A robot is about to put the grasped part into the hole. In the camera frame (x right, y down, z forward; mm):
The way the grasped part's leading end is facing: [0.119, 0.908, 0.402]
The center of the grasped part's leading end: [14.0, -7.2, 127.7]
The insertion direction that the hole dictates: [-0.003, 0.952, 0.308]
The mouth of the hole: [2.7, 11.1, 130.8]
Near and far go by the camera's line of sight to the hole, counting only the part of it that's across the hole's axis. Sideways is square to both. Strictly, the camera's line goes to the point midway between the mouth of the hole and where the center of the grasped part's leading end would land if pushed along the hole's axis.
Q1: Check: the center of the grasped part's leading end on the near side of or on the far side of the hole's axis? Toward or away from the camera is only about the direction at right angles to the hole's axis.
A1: far side
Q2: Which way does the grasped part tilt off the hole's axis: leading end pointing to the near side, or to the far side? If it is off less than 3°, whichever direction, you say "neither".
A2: far side
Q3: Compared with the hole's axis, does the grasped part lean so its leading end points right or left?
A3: right
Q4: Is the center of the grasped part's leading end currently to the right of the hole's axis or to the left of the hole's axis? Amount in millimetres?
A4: right, 11 mm
